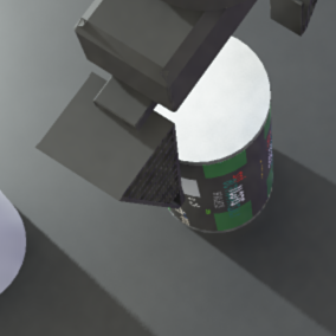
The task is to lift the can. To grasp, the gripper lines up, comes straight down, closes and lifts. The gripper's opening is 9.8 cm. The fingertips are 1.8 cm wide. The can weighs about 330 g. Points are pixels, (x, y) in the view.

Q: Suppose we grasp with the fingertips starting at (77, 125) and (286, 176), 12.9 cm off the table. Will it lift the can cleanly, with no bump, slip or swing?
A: No.
